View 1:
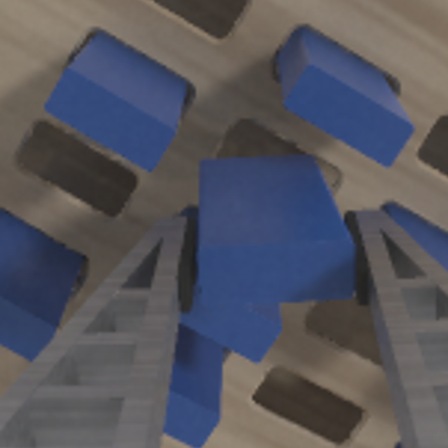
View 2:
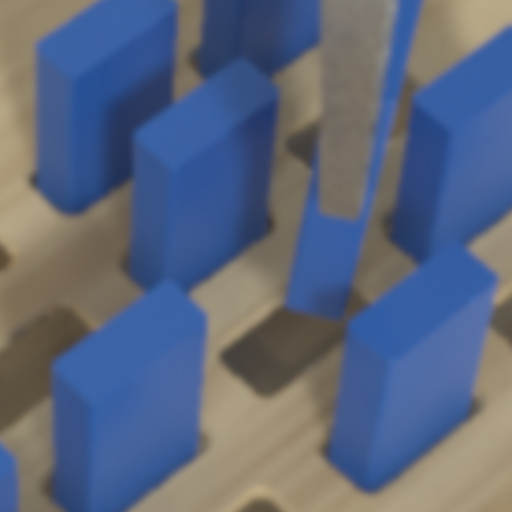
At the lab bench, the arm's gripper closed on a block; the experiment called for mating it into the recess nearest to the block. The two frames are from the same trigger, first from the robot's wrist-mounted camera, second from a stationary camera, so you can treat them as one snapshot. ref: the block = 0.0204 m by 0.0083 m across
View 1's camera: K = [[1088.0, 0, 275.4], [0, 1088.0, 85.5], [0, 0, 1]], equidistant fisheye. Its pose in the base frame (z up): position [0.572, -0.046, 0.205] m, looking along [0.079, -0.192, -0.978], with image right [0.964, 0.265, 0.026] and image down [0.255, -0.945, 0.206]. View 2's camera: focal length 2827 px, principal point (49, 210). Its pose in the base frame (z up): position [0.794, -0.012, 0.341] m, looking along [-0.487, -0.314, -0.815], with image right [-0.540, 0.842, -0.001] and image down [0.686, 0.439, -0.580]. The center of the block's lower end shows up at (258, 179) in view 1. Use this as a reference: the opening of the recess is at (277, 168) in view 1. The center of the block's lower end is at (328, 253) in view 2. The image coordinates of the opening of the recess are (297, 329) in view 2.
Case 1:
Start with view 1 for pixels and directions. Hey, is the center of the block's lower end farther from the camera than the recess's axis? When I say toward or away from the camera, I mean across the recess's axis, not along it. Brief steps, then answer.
View 1: tip at (258, 179), recess at (277, 168)
View 2: tip at (328, 253), recess at (297, 329)
Let g be the gap along the axis, d the offset away from view 1's camera, and s the offset to the right in view 1
s ≈ -3.7 mm
In view 1 it looks 1.5 mm out along the axis: 0.28 g + 0.96 d + 0.03 s = 1.5
In view 2 it looks 10.9 mm out along the axis: 0.55 g + 0.07 d - 0.83 s = 10.9
Solving: g = 14.6 mm, d = -2.6 mm
Answer: No
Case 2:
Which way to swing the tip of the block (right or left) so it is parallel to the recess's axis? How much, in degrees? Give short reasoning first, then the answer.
Tip at (258, 179)
50 mm back along its center line: (276, 269)
If it were straight, that would be at (262, 288)
The difference has a component of 15.3 px right
At about 7.61 px/mm, that's 15.3 / 7.61 = 2.0 mm
Its rear end leans asin(2.0 / 50) = 2° that way, so its tip points left
Answer: 2° right
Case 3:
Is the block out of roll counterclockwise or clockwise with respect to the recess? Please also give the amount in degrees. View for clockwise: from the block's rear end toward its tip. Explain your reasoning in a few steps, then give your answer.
Across its tip, its midline runs from (200, 182) to (315, 176)
Matched to the recess, that would run from (208, 150) to (307, 207)
So it's rolled about 34° counterclockwise
Answer: 34° counterclockwise
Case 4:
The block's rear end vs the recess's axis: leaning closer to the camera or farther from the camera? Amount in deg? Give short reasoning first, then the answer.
If it were straight, the block would be seen about 17° from end-on
It's seen about 14° from end-on
Its rear end leans 17 - 14 = 3° closer to the camera, so its tip points farther from the camera
Answer: 3° closer
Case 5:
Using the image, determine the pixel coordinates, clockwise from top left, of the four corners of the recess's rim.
(240, 115), (343, 175), (313, 220), (212, 161)
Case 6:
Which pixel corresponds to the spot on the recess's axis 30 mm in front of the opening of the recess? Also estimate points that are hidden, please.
(282, 220)
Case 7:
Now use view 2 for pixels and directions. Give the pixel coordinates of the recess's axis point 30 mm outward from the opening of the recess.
(313, 205)
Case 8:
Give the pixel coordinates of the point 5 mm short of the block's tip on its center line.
(332, 233)
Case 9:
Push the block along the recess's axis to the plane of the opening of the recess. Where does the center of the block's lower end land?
(320, 311)
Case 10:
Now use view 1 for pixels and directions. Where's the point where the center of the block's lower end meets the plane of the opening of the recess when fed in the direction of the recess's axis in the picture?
(257, 157)
